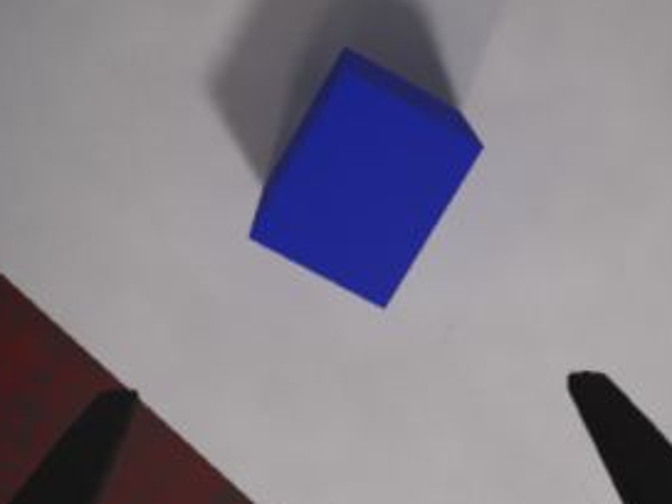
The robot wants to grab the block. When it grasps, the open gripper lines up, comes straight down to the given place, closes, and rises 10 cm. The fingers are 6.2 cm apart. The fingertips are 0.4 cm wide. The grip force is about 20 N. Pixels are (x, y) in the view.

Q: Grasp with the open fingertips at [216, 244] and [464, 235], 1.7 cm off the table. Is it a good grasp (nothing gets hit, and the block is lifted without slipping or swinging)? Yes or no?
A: No
